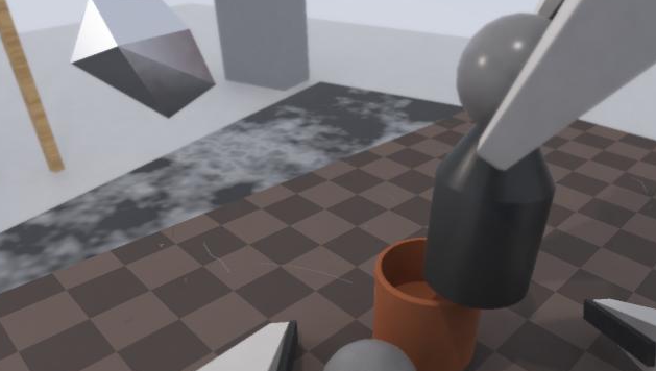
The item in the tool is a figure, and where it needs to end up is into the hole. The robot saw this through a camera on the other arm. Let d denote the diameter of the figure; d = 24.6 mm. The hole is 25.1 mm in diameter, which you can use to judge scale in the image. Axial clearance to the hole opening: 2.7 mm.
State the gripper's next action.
Swing the figure's upper end 3.9° nearer to the camera, pivoting on its leading end. Shift the figure 10 mm to the left and 5 mm further from the camera. Then guide it straight in.
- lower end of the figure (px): [474, 277]
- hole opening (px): [431, 267]
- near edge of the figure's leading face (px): [472, 308]
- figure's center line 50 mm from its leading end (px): [520, 53]
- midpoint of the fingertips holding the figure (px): [493, 126]
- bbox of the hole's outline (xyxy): [381, 239, 482, 300]
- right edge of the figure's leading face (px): [525, 286]
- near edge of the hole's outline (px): [424, 299]
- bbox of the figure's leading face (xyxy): [423, 251, 525, 309]
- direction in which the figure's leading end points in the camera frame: [-0.07, 0.86, 0.50]
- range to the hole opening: 12.4 cm
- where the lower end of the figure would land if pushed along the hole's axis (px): [472, 286]
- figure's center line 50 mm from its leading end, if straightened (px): [512, 56]
